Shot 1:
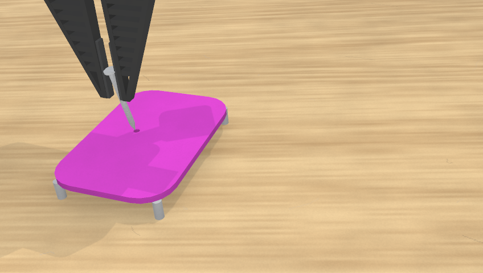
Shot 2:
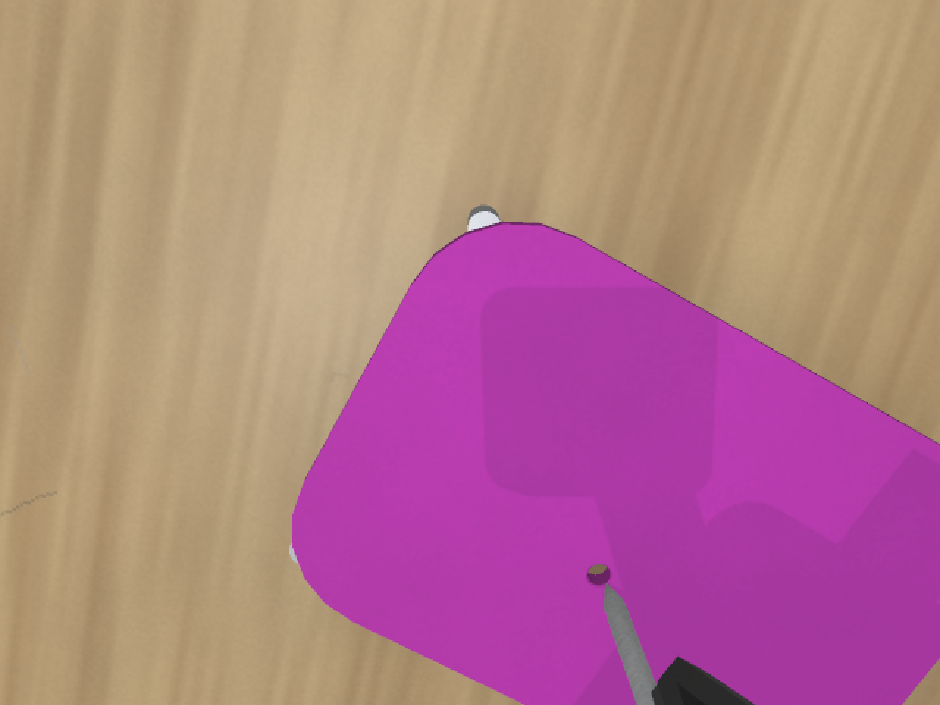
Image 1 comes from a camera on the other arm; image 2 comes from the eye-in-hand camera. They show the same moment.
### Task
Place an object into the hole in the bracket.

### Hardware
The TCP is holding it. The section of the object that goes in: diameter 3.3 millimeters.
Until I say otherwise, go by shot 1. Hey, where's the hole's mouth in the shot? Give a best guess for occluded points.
(136, 130)
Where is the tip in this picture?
(134, 129)
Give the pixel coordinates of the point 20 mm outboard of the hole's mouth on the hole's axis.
(130, 100)
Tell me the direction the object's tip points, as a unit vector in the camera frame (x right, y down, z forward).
[0.19, 0.75, 0.63]
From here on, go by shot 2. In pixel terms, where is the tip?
(606, 584)
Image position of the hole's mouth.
(599, 575)
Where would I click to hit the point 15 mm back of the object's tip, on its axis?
(631, 653)
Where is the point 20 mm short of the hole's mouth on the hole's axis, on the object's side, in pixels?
(621, 651)
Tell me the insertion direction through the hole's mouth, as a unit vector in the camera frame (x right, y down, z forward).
[0.00, -0.27, 0.96]
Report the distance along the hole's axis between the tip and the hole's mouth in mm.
1.3 mm
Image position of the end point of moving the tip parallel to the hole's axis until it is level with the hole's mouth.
(605, 580)
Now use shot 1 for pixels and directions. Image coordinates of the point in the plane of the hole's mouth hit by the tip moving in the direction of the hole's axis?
(135, 131)
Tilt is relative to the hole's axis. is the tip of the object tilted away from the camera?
yes
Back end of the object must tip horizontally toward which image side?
Right
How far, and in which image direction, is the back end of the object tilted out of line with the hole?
9° to the left
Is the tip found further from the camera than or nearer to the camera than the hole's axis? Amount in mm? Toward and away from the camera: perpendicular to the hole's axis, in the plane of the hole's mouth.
0.9 mm nearer
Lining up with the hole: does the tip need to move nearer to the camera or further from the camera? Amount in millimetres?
0.9 mm further
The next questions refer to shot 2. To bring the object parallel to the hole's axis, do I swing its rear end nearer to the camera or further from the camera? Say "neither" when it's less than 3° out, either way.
nearer
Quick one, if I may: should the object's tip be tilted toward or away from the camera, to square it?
Away
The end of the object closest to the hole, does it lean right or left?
It leans left.
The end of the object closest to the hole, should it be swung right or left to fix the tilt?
It should be swung right.
